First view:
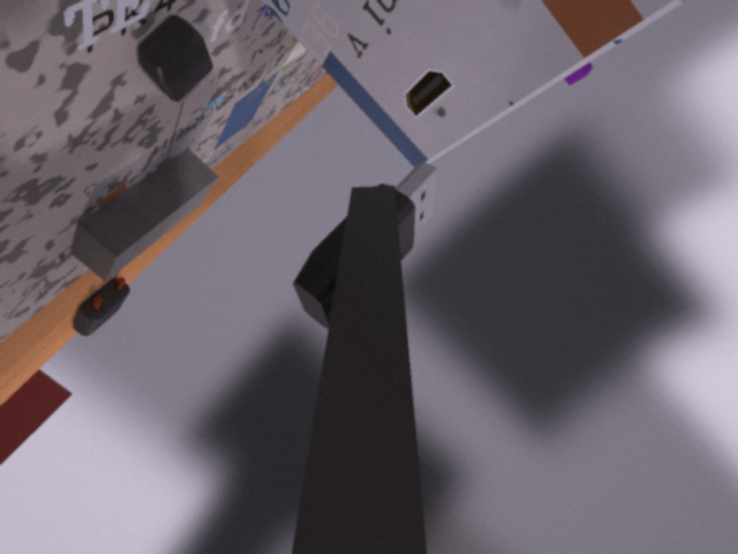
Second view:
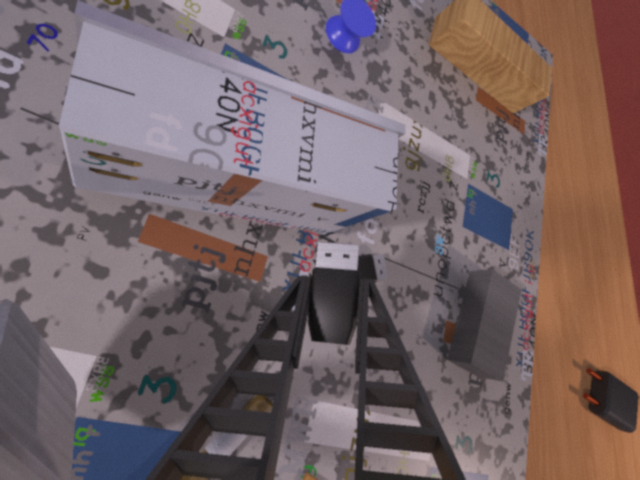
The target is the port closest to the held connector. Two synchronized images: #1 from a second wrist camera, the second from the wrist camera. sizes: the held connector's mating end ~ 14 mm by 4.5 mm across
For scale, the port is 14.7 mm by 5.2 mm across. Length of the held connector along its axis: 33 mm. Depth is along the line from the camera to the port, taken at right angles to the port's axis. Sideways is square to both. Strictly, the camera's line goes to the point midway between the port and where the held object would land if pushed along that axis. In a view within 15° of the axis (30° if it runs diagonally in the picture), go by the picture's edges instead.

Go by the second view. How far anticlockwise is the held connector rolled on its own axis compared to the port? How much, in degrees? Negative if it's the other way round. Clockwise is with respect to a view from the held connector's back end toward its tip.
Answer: 35

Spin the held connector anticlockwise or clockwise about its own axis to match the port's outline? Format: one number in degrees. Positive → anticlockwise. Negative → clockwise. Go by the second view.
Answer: -35

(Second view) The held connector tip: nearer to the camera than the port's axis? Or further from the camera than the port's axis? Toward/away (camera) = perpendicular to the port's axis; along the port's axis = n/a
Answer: nearer

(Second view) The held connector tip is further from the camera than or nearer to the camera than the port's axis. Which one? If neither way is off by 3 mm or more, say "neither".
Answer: nearer

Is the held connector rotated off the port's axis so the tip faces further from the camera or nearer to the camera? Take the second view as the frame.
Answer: nearer

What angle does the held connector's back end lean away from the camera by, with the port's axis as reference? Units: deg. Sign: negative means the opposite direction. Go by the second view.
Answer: 2

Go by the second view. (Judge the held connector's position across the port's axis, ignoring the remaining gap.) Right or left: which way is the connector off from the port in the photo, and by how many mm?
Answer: Right, 5 mm

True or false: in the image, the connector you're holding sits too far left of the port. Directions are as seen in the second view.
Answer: False
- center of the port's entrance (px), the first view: (424, 92)
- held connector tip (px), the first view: (425, 187)
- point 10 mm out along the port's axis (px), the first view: (397, 121)
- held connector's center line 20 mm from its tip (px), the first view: (361, 255)
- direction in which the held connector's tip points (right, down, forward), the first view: [0.63, -0.69, 0.36]
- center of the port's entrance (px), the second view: (328, 207)
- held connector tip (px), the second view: (338, 244)
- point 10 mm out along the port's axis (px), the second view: (326, 232)
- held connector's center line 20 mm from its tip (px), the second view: (334, 302)
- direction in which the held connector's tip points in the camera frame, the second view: [0.09, -0.98, 0.18]
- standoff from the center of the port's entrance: 17 mm
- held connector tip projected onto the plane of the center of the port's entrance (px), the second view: (341, 198)
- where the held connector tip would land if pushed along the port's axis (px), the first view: (469, 135)
